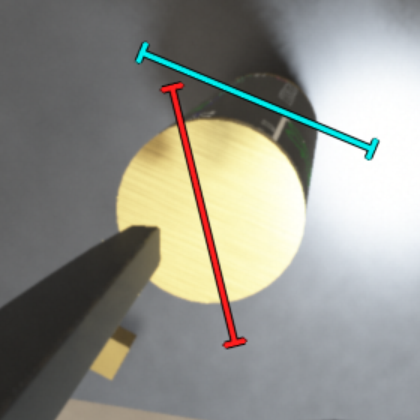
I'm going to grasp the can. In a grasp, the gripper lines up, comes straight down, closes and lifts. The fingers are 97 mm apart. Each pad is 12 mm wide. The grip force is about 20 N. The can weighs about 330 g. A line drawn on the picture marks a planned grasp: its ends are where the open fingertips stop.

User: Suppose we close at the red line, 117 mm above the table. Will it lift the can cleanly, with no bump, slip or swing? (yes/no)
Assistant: yes
